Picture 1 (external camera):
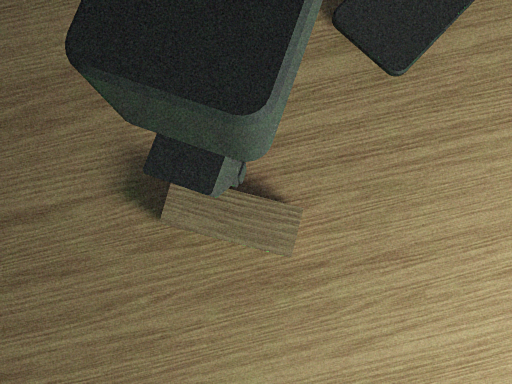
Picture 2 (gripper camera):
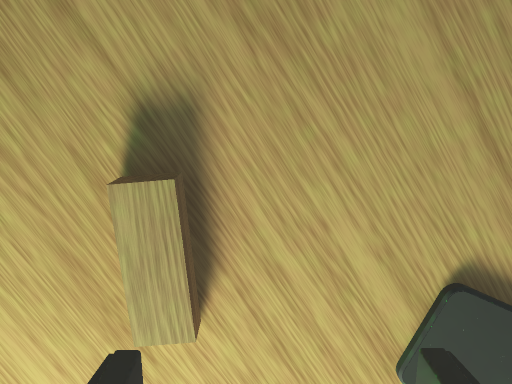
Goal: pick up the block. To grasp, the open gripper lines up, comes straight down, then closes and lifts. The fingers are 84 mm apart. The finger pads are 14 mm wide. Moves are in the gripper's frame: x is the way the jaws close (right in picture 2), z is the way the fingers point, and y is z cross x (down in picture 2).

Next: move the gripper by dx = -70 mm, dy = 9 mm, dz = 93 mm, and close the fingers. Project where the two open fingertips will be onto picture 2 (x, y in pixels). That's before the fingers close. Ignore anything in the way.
(61, 274) and (217, 273)

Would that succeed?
Yes
